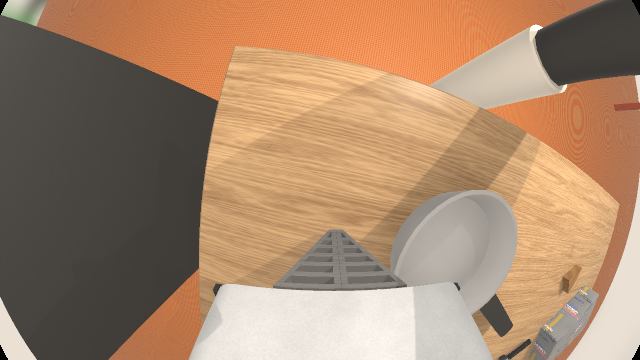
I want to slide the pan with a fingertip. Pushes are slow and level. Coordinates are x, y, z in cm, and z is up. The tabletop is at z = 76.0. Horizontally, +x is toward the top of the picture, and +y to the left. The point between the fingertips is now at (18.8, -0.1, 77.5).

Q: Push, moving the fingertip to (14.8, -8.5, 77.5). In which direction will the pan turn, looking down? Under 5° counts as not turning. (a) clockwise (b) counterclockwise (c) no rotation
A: b

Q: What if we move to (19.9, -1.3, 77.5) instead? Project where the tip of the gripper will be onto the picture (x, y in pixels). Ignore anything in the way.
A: (351, 221)
